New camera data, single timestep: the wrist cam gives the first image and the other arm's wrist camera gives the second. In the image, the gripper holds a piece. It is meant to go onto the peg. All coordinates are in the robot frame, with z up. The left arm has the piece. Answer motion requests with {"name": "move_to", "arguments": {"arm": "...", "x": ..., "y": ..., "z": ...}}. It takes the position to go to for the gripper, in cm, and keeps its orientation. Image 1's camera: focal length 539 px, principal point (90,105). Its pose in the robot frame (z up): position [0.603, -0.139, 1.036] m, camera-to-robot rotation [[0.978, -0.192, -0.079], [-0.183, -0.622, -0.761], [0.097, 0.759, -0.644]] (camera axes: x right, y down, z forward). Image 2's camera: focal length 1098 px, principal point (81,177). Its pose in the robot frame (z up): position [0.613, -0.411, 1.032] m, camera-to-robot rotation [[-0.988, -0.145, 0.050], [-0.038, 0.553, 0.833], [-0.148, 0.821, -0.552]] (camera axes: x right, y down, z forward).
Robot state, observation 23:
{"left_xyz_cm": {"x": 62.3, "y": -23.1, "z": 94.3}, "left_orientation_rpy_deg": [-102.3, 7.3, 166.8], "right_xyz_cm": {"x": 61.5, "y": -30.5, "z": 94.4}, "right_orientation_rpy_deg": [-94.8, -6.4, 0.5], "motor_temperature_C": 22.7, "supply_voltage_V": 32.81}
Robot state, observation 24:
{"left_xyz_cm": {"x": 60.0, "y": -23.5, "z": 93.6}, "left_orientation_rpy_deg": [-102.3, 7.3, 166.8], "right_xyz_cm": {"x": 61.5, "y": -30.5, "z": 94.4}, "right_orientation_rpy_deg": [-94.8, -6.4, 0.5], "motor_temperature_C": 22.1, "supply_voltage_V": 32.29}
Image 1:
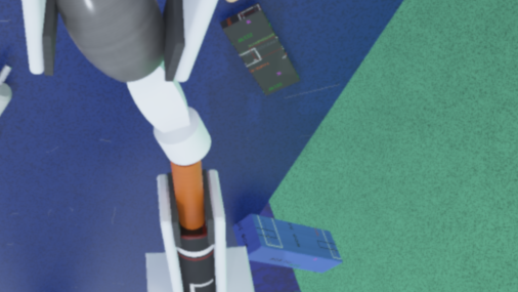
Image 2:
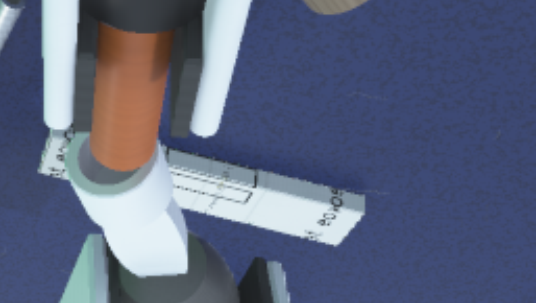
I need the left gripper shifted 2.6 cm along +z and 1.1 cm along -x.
{"name": "move_to", "arguments": {"arm": "left", "x": 58.9, "y": -23.5, "z": 96.2}}
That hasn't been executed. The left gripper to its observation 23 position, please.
{"name": "move_to", "arguments": {"arm": "left", "x": 62.3, "y": -23.1, "z": 94.3}}
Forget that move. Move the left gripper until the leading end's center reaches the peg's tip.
{"name": "move_to", "arguments": {"arm": "left", "x": 59.9, "y": -23.9, "z": 93.6}}
